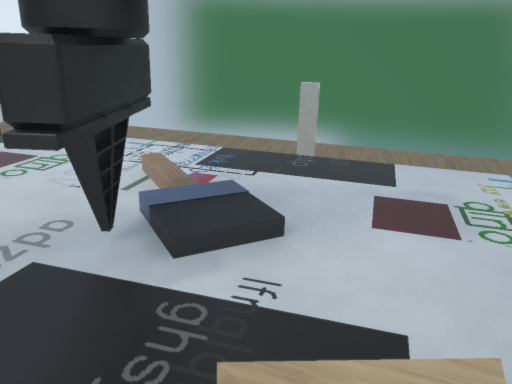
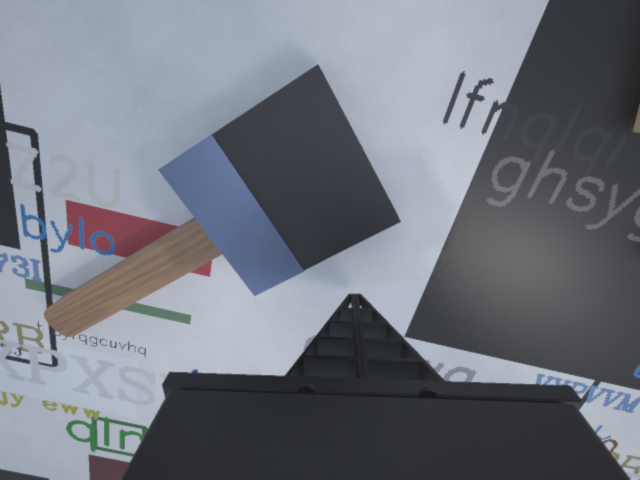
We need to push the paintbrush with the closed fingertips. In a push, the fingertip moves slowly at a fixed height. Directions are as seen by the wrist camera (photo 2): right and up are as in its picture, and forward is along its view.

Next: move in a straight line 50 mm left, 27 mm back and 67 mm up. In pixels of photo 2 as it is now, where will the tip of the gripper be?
(229, 132)

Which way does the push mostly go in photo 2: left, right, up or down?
up

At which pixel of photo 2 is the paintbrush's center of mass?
(229, 222)

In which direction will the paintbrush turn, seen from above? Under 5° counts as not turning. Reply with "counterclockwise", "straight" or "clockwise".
counterclockwise
